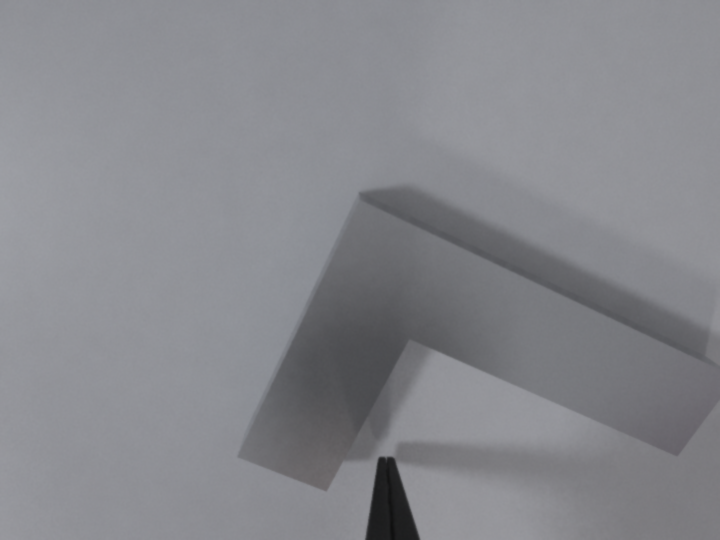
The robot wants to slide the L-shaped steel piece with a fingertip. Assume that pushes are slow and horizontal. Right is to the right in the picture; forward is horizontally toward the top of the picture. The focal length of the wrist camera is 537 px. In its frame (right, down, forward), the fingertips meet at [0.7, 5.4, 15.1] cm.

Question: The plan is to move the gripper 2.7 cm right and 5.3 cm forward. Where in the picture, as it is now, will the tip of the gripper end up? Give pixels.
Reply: [493, 284]

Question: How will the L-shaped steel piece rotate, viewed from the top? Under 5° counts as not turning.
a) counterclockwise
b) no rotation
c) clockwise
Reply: b

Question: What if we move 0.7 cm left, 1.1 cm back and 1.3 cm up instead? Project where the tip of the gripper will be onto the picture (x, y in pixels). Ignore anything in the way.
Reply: [360, 529]

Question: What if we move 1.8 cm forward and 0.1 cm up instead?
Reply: [386, 410]
